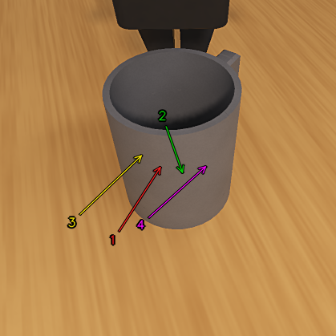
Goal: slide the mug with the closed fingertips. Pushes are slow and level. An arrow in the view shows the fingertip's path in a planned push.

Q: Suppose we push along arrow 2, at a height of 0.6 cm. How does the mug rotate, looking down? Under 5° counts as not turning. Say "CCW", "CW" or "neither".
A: neither
